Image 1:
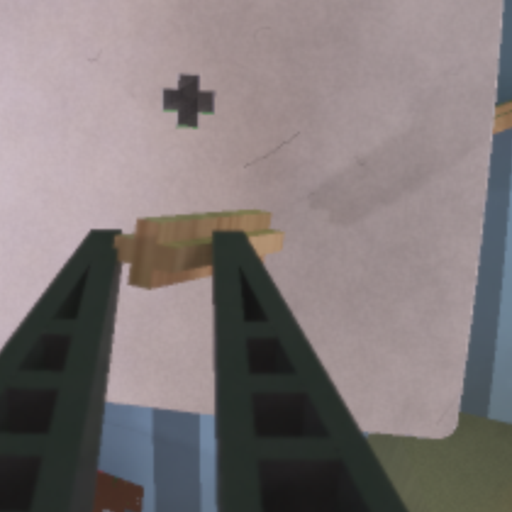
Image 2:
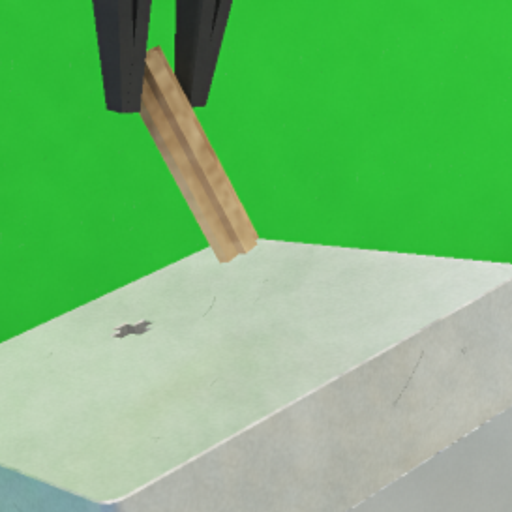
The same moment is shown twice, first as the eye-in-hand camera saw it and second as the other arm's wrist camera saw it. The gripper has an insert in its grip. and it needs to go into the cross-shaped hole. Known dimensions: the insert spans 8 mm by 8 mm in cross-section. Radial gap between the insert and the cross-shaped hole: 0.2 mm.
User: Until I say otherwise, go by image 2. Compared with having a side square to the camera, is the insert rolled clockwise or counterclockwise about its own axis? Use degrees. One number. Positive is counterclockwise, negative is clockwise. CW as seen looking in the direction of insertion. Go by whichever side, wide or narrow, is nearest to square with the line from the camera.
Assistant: 32
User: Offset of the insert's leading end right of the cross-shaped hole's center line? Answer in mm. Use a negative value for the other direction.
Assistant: 22.4
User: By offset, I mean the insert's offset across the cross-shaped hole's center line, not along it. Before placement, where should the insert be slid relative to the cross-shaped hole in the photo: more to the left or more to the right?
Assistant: It should be slid more to the left.
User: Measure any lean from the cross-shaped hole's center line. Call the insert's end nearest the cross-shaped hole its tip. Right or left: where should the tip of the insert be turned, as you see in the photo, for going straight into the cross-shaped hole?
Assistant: left
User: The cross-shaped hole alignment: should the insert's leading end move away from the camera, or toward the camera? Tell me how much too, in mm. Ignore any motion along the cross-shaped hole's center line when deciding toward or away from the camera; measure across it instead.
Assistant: away, 5.6 mm
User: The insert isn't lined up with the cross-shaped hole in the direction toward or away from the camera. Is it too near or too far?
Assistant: Too near
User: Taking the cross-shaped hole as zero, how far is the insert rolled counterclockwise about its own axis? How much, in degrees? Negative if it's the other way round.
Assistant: -4
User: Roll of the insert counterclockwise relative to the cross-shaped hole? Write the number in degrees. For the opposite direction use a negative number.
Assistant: -4
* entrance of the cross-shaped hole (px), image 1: (187, 101)
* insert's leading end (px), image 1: (258, 236)
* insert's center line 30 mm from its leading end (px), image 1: (171, 249)
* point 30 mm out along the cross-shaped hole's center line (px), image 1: (138, 132)
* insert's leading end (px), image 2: (239, 250)
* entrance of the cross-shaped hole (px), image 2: (132, 328)
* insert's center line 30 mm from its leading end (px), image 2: (159, 99)
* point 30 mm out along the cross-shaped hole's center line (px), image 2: (97, 172)
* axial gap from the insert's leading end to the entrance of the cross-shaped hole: 12.0 mm
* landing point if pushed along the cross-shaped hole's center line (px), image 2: (249, 312)
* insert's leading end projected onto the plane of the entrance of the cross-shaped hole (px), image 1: (269, 216)
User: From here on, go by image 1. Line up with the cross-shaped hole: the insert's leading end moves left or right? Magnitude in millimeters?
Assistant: left, 13.6 mm
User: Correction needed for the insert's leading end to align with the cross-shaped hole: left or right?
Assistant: left
